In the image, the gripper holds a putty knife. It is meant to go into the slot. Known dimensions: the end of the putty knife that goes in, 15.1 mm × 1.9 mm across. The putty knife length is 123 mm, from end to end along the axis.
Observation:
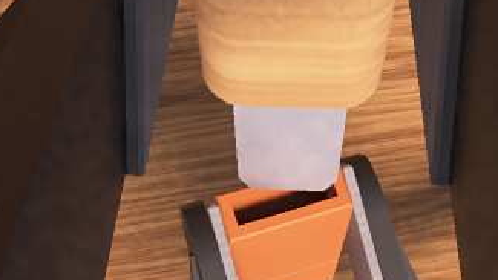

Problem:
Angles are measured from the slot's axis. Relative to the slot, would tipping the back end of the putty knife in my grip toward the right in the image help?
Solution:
Yes
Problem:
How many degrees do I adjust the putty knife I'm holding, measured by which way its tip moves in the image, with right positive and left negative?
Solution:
-2°
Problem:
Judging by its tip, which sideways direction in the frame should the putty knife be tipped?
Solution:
Left
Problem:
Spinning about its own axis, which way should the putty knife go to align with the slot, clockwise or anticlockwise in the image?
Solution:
It should go anticlockwise.
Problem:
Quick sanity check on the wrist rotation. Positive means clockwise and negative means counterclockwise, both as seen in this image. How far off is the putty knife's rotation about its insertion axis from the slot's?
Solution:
19°
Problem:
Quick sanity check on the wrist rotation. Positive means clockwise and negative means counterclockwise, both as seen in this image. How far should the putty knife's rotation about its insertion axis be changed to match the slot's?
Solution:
-19°
